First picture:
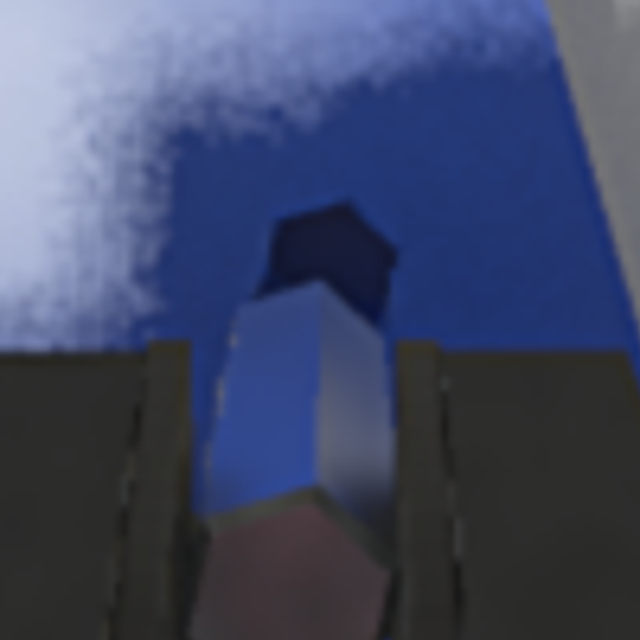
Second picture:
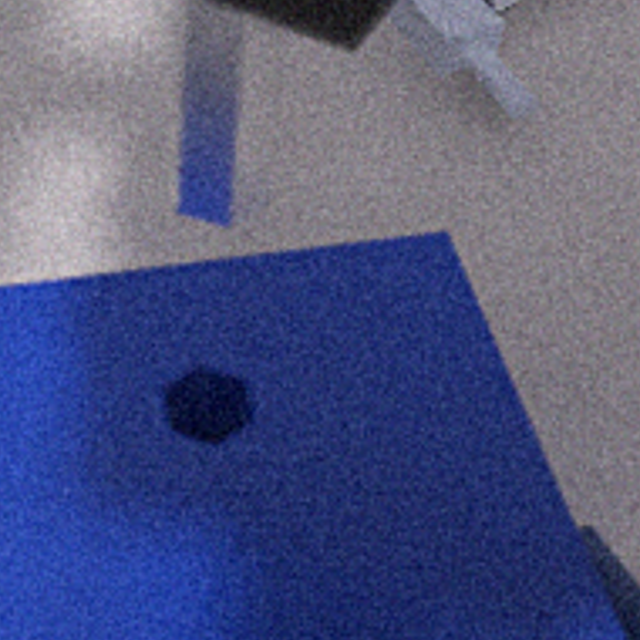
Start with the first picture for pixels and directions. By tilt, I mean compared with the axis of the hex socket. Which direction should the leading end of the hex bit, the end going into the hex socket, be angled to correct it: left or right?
right
